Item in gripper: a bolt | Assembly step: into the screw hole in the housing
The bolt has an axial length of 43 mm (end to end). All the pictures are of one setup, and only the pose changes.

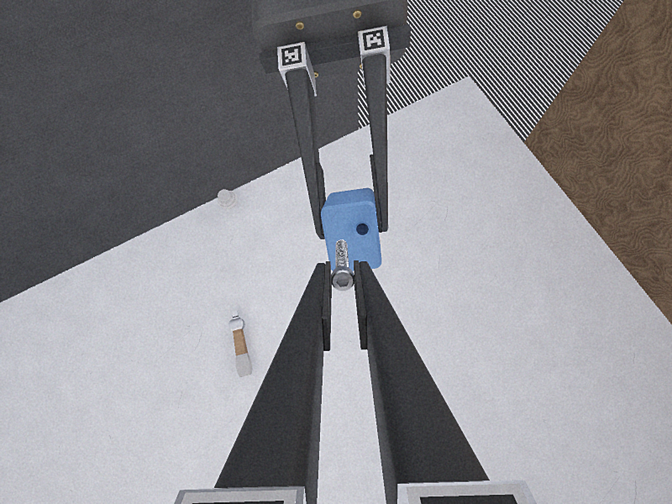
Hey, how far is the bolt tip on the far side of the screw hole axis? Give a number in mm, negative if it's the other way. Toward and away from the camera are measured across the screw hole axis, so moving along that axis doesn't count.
+5.6

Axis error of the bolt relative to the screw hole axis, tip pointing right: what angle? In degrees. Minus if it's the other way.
-4

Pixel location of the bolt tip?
(341, 244)

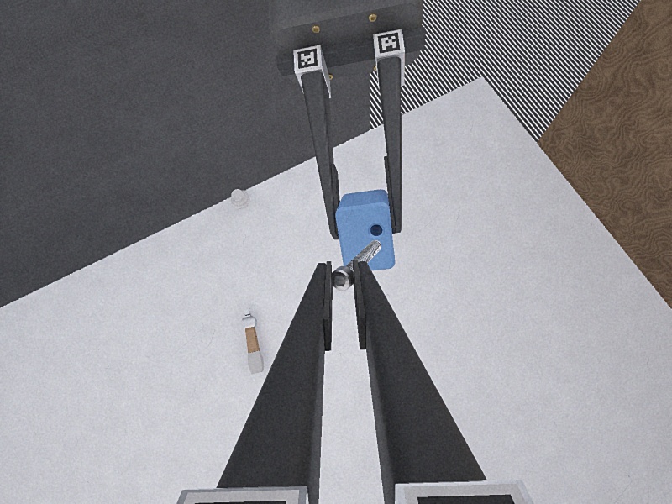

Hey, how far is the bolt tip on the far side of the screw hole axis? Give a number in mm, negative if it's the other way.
+2.3

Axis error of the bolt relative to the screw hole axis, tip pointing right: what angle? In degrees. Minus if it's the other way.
+19

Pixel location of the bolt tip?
(376, 245)

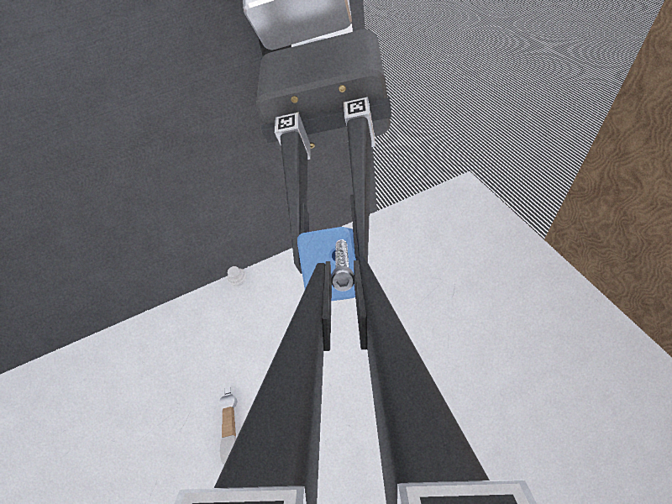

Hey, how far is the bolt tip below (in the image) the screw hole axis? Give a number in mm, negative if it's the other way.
-6.0

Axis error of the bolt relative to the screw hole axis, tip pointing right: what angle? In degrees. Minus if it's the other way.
-9

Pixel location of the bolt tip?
(341, 244)

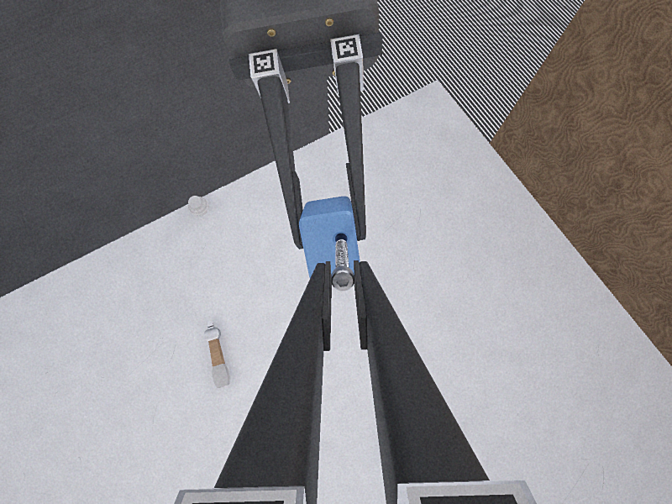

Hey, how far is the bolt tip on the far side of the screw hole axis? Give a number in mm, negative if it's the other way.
0.0

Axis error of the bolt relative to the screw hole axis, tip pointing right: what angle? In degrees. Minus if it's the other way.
0

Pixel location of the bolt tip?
(341, 244)

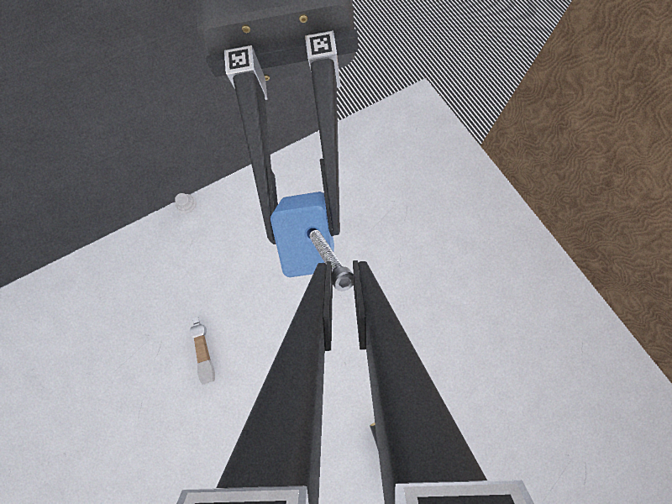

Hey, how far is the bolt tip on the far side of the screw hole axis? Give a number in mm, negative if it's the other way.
-4.1

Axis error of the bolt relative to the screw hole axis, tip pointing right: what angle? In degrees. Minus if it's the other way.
-20

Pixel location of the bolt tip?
(315, 235)

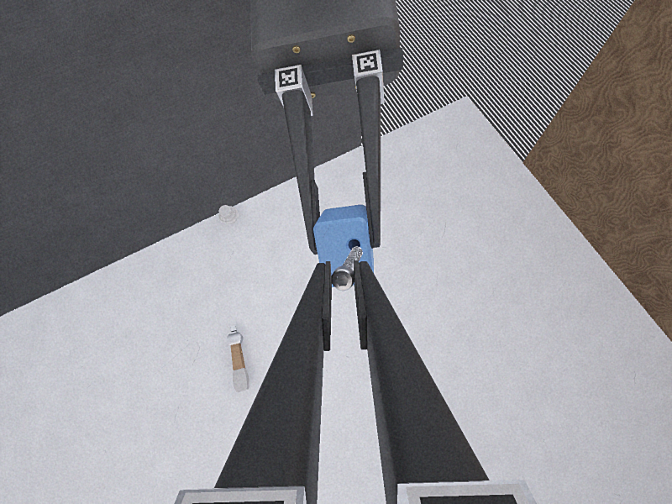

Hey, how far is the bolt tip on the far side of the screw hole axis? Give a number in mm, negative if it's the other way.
-0.6

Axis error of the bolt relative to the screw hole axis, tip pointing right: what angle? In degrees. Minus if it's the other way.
+6

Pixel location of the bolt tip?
(357, 251)

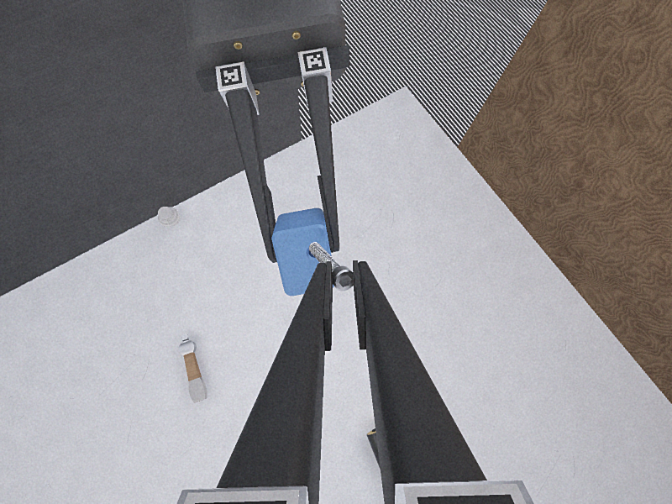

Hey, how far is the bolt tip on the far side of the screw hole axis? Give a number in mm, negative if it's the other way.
-6.2

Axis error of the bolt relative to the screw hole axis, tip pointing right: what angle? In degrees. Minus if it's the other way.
-16

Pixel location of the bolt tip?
(314, 247)

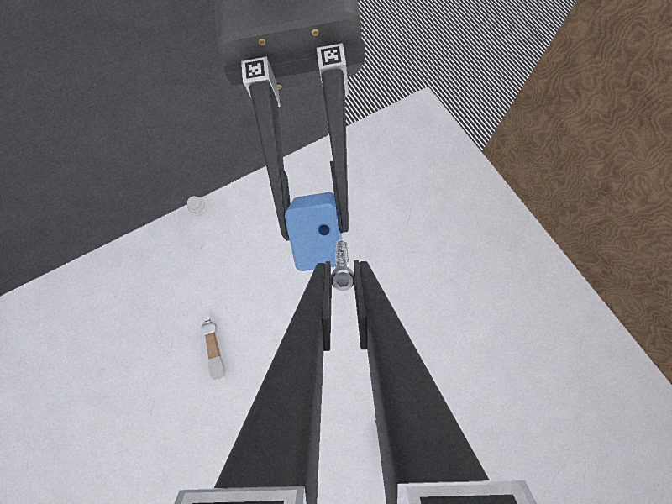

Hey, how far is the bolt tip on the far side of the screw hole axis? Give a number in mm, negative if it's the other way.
-0.7

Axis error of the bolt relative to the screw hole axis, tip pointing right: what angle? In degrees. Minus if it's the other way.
0

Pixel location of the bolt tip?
(341, 244)
